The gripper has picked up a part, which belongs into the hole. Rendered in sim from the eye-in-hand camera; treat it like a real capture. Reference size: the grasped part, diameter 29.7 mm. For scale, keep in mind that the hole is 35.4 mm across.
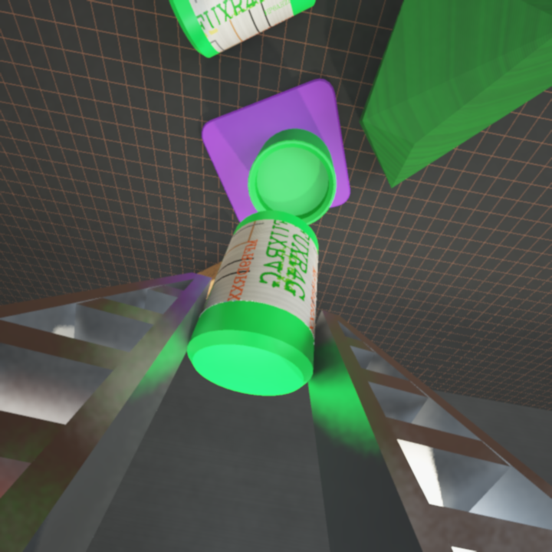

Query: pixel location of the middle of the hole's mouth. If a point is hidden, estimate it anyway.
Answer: [291, 188]
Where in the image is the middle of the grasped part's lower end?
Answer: [275, 243]
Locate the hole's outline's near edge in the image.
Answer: [298, 149]
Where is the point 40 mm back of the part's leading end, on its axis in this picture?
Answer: [253, 345]
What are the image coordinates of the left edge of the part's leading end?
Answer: [240, 237]
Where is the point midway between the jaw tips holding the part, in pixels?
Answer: [260, 316]
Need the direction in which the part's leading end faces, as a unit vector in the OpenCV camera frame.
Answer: [0.14, -0.71, 0.69]
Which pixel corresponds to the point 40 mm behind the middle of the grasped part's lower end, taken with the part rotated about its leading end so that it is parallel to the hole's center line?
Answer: [258, 335]
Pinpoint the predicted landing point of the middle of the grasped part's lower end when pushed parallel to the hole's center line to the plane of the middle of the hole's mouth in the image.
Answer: [285, 194]
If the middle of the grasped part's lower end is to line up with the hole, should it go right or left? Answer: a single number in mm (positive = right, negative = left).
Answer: +2.4
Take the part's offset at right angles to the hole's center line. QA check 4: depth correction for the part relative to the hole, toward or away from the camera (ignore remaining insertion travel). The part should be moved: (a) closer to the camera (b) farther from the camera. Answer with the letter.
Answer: a
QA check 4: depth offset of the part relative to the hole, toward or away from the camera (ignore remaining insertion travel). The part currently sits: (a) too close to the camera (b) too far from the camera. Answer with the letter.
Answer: b
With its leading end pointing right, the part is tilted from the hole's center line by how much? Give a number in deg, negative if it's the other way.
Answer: +1.2
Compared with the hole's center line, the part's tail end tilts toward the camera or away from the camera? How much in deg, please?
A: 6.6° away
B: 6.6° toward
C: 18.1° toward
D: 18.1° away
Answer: A
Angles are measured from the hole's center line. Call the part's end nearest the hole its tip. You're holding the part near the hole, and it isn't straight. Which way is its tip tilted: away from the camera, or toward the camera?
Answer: toward
